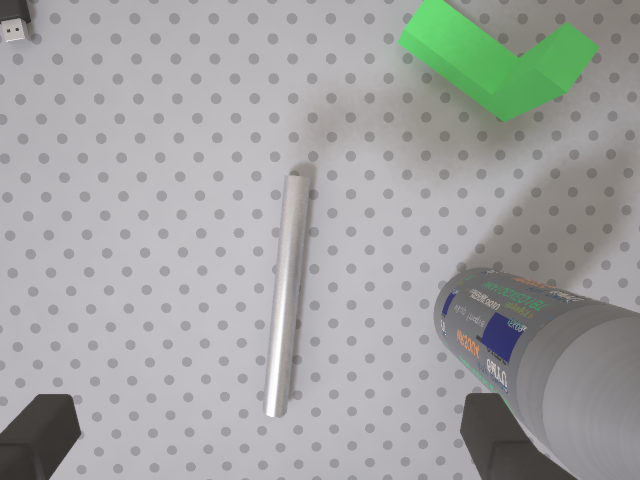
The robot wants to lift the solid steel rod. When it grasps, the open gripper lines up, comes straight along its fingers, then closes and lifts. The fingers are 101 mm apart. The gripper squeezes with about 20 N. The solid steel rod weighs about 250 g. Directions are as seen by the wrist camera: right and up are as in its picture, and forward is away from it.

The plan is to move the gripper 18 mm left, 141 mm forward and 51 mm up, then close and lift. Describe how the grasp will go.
It's held firmly, and lifts cleanly.

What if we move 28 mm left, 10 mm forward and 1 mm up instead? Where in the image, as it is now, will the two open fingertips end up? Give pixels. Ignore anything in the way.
[1, 395] and [354, 395]
